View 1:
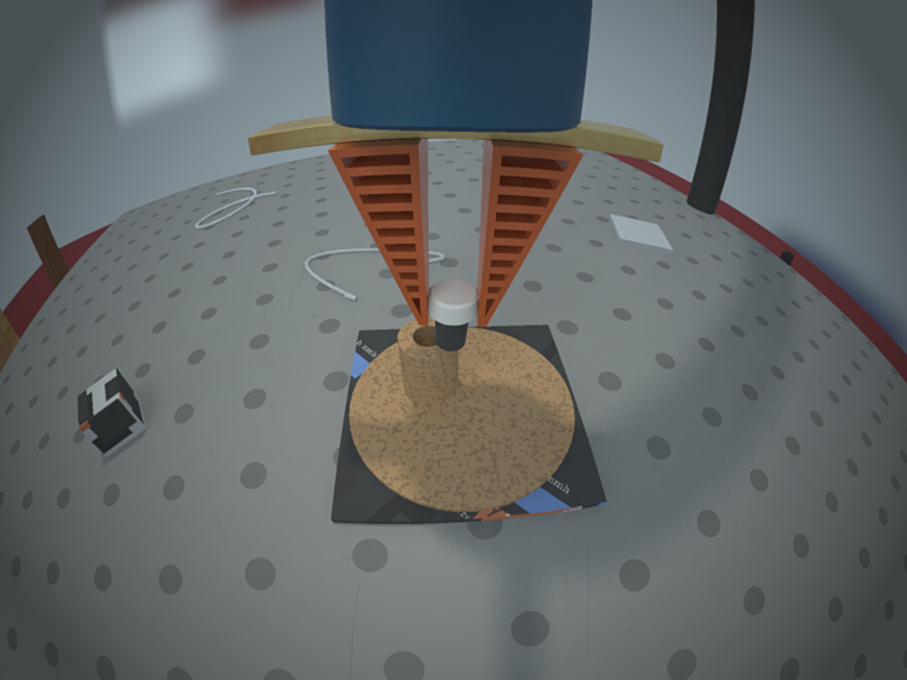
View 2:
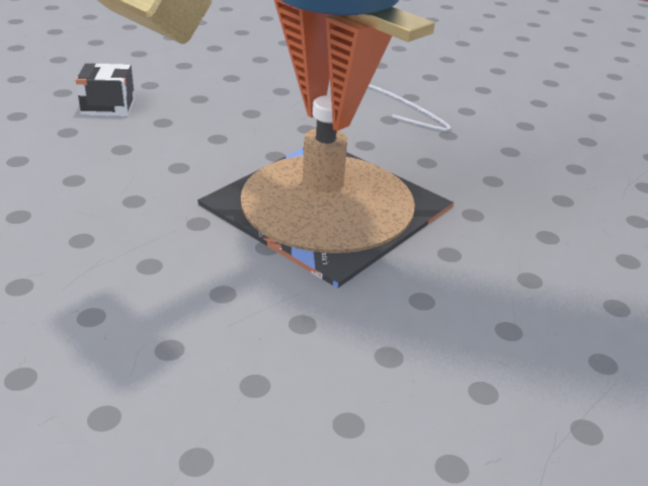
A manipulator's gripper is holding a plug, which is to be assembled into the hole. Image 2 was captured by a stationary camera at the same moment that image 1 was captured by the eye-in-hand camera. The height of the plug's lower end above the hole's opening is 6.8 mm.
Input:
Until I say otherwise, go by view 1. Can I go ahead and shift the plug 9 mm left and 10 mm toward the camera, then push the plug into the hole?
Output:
No. That move goes the wrong way. Tilt the plug's back end 2.4 deg left, pivoting on its lower end. Shift the plug 9 mm left and 10 mm away from the camera. Then slide it straight in.
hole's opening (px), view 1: (428, 335)
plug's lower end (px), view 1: (450, 340)
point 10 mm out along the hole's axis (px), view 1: (427, 317)
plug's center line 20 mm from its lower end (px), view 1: (453, 298)
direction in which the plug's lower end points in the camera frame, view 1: [-0.06, 0.73, 0.68]
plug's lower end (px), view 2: (325, 138)
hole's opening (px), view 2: (325, 137)
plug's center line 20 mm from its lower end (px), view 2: (328, 107)
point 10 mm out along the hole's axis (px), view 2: (326, 122)
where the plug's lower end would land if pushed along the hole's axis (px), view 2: (325, 148)
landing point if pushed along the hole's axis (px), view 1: (450, 353)
